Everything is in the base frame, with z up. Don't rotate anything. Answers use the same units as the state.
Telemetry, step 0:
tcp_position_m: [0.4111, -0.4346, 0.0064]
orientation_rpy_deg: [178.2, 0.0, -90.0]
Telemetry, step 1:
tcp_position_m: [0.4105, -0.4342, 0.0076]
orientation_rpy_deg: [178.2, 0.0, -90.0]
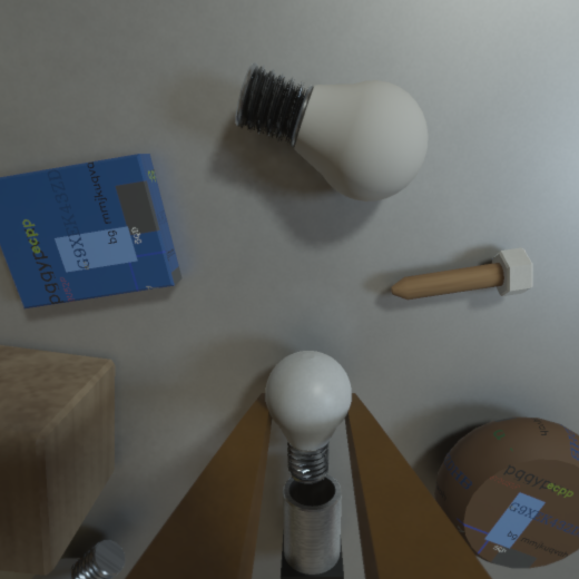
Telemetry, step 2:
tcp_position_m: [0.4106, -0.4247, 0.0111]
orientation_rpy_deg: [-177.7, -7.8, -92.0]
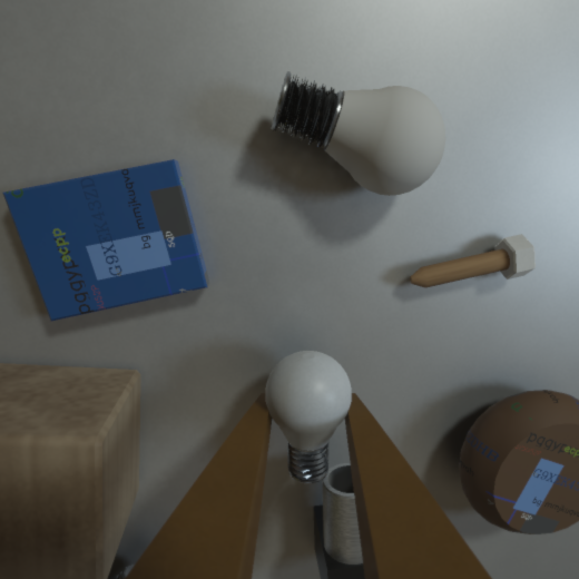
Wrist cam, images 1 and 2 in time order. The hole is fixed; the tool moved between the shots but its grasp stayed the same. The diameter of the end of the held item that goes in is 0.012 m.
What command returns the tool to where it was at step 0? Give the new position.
[0.4111, -0.4346, 0.0064]
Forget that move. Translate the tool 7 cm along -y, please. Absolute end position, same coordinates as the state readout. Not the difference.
[0.4106, -0.4947, 0.0111]
